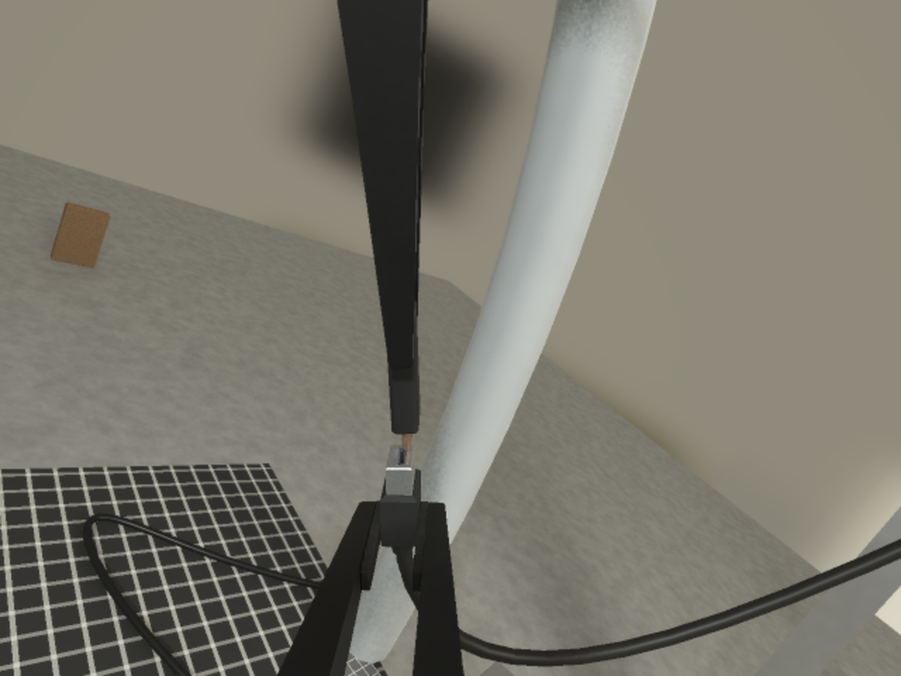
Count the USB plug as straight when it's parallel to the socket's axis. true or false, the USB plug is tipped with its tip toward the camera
false
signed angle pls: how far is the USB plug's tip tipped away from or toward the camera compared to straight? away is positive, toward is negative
+4°
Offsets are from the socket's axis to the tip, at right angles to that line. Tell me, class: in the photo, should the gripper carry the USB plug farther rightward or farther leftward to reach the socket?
It should carry it farther leftward.
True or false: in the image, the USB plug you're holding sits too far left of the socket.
False
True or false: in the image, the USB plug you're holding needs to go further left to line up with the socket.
True
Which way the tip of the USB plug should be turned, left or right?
It should be turned to the left.
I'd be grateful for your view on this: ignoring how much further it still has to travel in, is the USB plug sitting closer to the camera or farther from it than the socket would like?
farther
